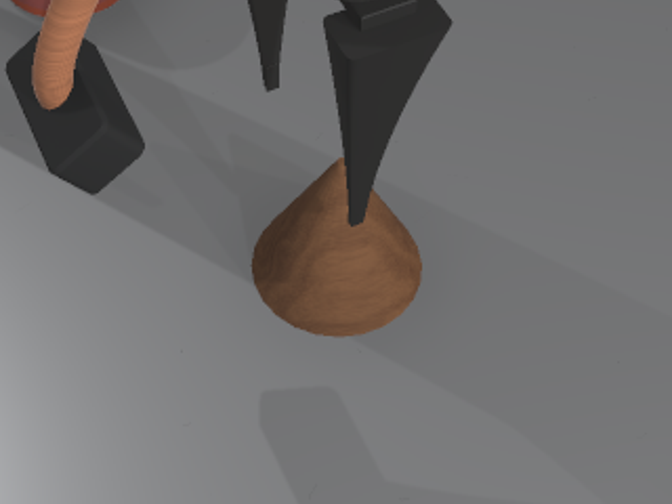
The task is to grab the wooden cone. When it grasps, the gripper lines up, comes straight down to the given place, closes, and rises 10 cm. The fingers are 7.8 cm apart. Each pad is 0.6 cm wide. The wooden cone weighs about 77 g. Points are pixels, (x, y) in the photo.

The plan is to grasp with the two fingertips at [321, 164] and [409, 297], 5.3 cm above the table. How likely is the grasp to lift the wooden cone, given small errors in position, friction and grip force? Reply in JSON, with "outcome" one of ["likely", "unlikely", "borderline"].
{"outcome": "borderline"}
